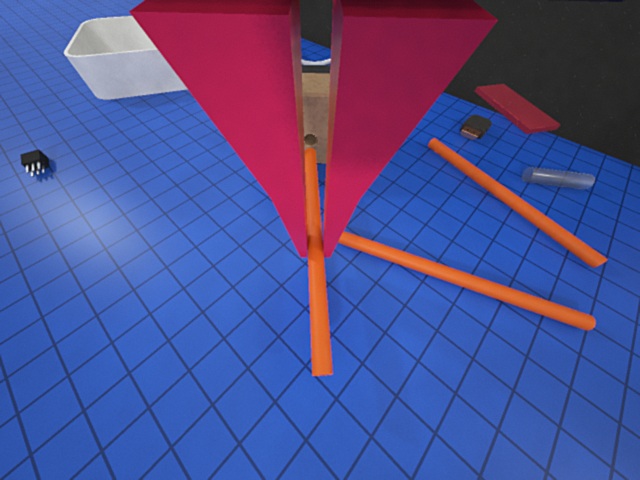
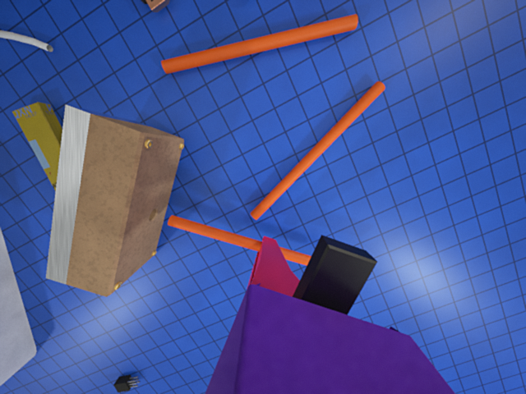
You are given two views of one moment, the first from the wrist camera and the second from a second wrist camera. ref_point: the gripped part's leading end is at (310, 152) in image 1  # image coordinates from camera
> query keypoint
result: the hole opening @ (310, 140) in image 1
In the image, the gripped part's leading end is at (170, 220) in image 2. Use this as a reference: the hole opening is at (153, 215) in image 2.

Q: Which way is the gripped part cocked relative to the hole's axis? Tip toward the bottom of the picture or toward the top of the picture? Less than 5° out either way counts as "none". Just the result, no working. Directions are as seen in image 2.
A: none

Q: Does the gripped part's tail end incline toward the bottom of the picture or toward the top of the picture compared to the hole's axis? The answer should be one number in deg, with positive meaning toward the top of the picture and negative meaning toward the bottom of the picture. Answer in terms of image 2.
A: 3

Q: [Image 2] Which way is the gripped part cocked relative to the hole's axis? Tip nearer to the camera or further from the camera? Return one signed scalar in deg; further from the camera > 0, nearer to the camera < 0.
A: 2
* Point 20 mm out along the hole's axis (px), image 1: (309, 158)
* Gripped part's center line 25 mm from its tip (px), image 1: (311, 177)
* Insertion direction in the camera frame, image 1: [-0.01, -0.84, 0.54]
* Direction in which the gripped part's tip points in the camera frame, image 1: [-0.06, -0.84, 0.54]
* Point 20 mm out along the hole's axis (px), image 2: (178, 223)
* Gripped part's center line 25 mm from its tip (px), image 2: (201, 229)
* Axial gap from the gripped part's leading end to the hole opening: 12.9 mm
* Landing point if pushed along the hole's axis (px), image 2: (154, 214)
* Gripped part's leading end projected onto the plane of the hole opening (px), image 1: (310, 141)

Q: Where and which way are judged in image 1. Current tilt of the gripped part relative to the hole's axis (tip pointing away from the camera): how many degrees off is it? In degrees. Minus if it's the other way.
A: 0
